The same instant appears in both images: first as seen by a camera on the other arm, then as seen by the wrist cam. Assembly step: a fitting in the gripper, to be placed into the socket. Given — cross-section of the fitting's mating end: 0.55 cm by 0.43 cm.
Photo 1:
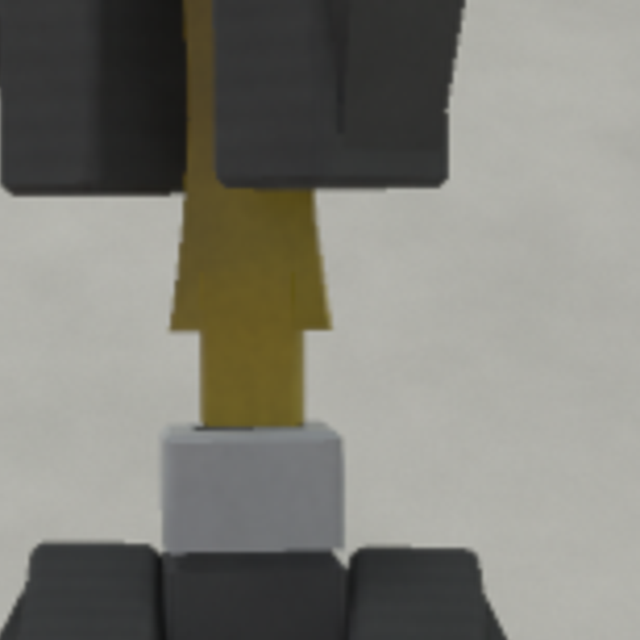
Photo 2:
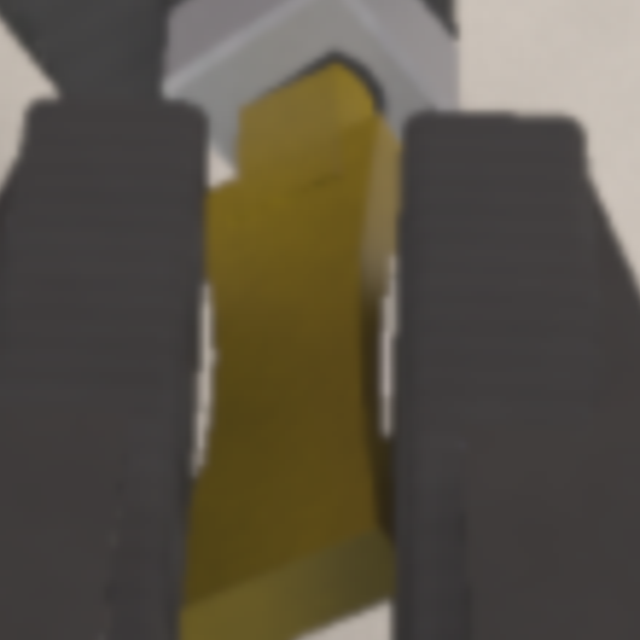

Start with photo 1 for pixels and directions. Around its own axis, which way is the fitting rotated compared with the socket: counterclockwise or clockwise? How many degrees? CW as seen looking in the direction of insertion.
clockwise, 9.5°
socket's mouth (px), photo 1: (249, 427)
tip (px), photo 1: (253, 424)
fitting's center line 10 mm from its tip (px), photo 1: (250, 226)
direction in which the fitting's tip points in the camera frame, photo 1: [0.01, 1.00, -0.09]
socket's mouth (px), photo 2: (312, 111)
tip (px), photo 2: (306, 113)
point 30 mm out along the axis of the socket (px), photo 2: (297, 624)
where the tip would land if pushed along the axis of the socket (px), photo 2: (306, 110)
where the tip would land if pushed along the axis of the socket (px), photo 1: (253, 427)
